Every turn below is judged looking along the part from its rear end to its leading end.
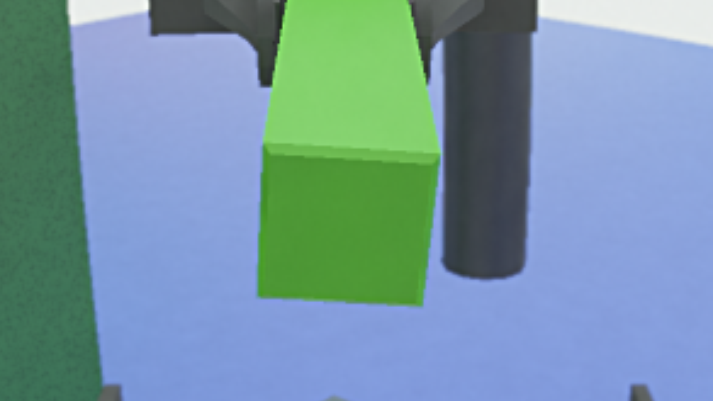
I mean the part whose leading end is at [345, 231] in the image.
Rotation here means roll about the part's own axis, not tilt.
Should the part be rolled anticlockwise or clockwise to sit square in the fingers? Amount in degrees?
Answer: 4 degrees clockwise
